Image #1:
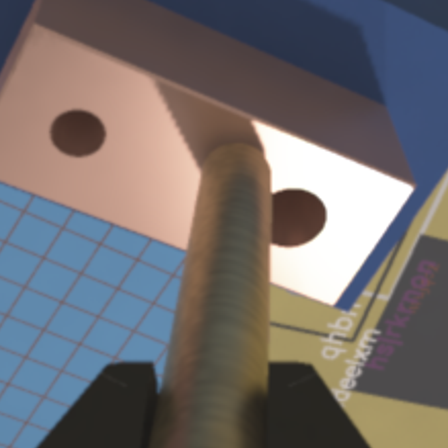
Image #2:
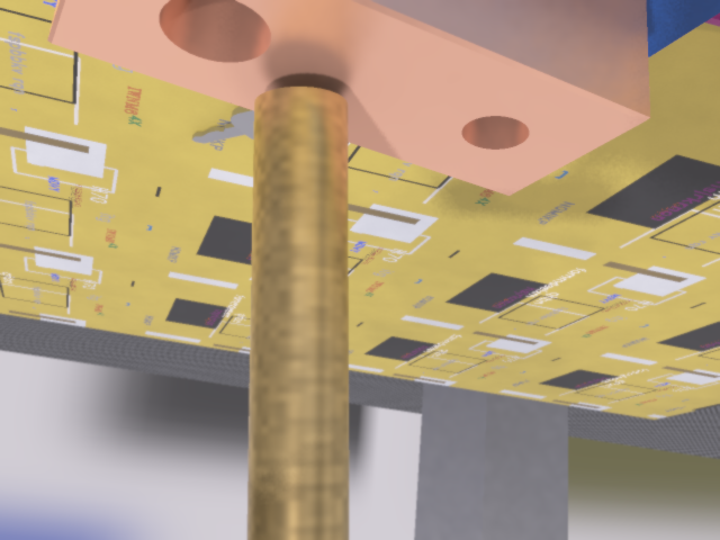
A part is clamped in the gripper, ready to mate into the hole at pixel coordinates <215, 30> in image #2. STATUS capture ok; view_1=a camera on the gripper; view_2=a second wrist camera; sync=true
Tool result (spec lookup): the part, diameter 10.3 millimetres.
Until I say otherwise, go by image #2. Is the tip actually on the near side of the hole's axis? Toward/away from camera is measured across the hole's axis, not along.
no
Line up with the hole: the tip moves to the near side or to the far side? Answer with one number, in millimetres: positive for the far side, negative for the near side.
-7.7
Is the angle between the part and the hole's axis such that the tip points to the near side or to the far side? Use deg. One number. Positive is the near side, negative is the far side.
+8.9
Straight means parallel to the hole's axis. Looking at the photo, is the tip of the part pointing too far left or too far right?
It's pointing too far left.
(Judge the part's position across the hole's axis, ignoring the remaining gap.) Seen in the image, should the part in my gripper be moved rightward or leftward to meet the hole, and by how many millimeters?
Leftward, 9.9 mm
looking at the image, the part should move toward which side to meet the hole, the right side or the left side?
the left side
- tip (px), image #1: (236, 176)
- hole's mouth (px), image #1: (291, 218)
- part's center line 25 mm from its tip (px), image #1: (227, 263)
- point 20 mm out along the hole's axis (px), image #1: (306, 310)
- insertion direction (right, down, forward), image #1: [-0.09, -0.41, 0.91]
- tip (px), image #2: (301, 104)
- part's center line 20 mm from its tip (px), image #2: (300, 284)
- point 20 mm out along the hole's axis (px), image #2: (184, 211)
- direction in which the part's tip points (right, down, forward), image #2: [-0.01, -0.98, 0.17]
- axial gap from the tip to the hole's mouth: 2.2 mm
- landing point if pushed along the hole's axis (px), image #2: (303, 87)
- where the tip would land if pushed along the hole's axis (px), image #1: (236, 167)
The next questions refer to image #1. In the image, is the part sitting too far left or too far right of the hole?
Left
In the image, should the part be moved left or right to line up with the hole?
Right
